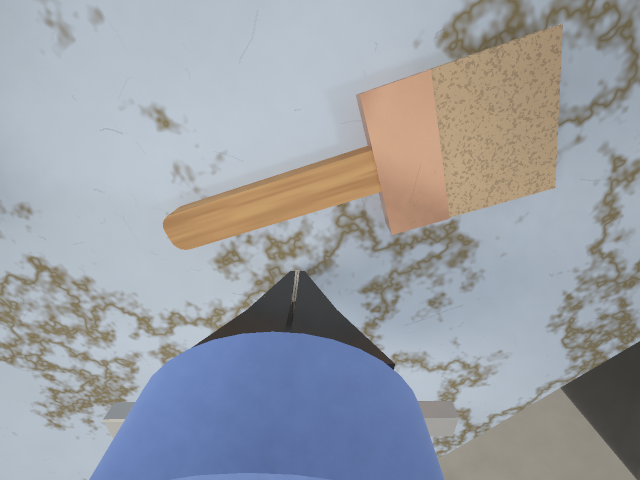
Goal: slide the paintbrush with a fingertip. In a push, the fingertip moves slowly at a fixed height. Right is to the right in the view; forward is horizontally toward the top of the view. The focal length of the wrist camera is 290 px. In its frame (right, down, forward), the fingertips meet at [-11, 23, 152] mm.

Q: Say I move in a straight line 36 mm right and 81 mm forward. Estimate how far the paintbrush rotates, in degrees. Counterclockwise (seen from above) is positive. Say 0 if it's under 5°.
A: -31

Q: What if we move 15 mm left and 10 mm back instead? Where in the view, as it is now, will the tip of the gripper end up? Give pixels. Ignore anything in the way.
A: [270, 298]

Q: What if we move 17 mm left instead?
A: [266, 283]
